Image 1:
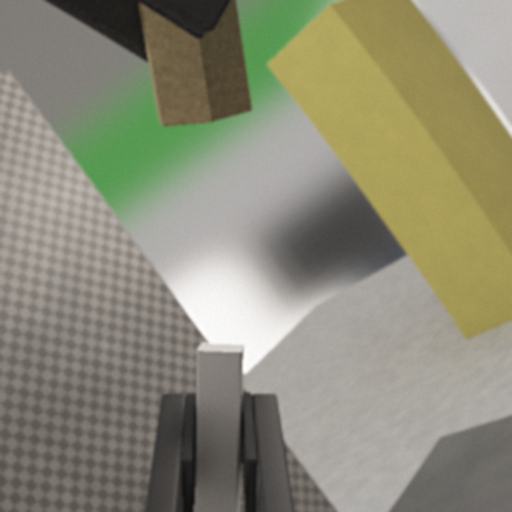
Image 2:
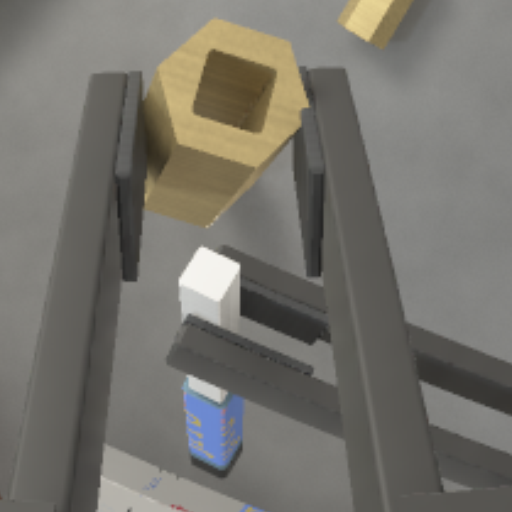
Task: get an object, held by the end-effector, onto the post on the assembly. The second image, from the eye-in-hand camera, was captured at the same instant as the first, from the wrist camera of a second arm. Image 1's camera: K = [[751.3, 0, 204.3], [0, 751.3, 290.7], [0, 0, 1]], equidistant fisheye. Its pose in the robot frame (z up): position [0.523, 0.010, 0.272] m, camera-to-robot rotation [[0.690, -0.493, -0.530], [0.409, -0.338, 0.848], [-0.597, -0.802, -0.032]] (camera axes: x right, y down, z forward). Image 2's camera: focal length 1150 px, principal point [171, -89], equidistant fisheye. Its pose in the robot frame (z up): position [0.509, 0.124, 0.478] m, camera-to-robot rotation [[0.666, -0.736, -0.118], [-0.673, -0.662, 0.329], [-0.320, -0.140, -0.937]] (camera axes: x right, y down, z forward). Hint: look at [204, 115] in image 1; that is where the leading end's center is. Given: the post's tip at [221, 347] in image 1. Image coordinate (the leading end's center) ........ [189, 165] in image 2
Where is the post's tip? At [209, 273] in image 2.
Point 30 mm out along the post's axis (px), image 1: [223, 207]
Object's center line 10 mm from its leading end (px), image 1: [196, 69]
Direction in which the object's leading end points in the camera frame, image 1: [0.15, 0.91, 0.38]
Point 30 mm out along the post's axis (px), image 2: [206, 202]
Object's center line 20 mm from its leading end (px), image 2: [211, 130]
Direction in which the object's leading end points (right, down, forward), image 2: [-0.15, 0.47, 0.87]
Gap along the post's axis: 49.8 mm
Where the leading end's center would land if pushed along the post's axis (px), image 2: [197, 290]
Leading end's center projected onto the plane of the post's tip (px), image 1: [200, 346]

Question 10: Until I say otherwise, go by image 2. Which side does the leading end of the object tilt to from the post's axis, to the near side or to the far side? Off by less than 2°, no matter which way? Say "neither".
Far side

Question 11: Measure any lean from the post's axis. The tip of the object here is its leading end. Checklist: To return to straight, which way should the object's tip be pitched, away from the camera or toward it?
The tip should be pitched 16° toward the camera.

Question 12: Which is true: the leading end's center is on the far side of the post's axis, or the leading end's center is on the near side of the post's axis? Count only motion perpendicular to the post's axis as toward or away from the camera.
Near side

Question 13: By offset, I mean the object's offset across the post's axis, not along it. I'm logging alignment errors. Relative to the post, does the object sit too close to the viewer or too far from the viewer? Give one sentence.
It sits too close to the viewer.

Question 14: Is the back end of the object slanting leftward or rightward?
It slants rightward.

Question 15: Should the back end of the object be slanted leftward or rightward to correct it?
It should be slanted leftward.

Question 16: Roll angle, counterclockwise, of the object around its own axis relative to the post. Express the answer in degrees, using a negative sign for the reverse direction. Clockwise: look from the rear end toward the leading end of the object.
15

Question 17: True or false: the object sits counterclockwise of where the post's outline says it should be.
True.
